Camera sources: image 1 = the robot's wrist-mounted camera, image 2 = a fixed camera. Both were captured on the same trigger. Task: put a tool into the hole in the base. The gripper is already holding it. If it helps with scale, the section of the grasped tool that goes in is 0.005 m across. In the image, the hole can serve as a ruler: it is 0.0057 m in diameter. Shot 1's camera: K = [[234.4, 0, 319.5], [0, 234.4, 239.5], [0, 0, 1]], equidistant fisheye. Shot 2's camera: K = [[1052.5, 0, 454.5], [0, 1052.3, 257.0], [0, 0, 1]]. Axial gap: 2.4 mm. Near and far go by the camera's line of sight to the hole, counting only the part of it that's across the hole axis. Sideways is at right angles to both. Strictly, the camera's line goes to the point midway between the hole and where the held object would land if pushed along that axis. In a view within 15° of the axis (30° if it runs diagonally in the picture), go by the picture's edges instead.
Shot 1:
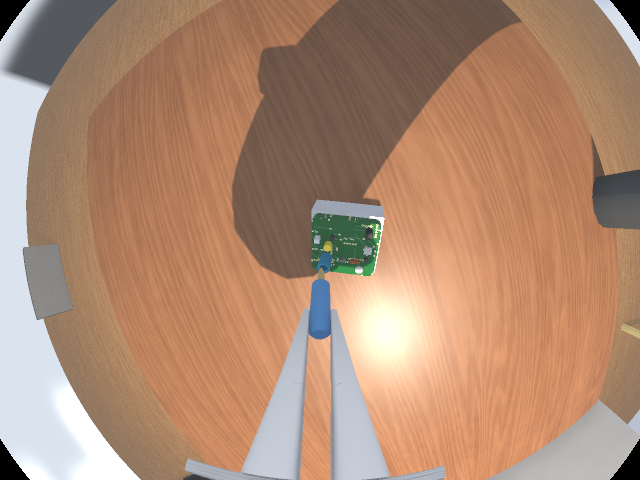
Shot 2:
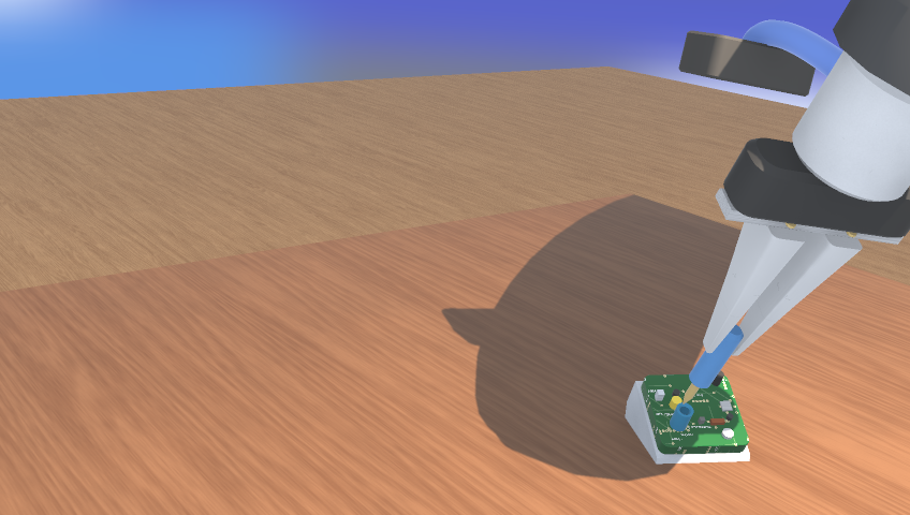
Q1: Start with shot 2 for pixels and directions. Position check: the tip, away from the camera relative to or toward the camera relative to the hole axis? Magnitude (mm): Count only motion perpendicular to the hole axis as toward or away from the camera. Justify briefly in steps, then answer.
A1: Shot 2: tip at (683, 403), hole at (685, 409)
Shot 1: tip at (321, 267), hole at (323, 268)
Let g be the gap along the axis, d the offset away from shot 2's camera, and s the offset to the right in shot 2
s ≈ -2.4 mm
In shot 2 it looks 2.6 mm out along the axis: 0.64 g + 0.77 d = 2.6
In shot 1 it looks -0.2 mm out along the axis: 0.64 g - 0.7 d + 0.32 s = -0.2
Solving: g = 2.4 mm, d = 1.4 mm
So: Away, 1.4 mm
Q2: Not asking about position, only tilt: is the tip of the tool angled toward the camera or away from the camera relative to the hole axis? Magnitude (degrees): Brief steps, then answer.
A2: If it were straight, the tool would be seen about 40° from end-on
It's seen about 48° from end-on
Its rear end leans 48 - 40 = 8° away from the camera, so its tip points toward the camera
So: Toward, 8 deg
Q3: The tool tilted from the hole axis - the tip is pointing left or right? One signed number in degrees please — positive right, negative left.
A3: -6
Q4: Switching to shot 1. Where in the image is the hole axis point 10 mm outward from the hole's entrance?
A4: (321, 276)
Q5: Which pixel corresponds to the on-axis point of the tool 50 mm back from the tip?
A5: (320, 315)
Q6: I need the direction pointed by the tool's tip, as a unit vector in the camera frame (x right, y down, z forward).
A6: [0.02, -0.49, 0.87]
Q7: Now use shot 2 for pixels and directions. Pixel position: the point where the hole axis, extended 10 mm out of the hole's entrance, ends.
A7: (690, 399)
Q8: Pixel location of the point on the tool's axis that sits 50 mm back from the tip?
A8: (721, 346)
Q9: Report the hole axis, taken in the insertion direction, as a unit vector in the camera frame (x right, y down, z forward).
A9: [-0.13, 0.68, 0.72]
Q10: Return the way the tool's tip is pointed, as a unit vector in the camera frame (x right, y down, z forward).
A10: [-0.28, 0.71, 0.65]
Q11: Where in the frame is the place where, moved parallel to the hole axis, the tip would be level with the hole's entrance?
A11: (682, 406)
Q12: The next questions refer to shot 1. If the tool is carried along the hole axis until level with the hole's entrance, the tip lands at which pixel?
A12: (321, 265)
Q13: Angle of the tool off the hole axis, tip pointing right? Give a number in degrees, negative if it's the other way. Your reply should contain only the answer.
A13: -9
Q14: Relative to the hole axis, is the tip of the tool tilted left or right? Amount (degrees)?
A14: Left, 9 deg
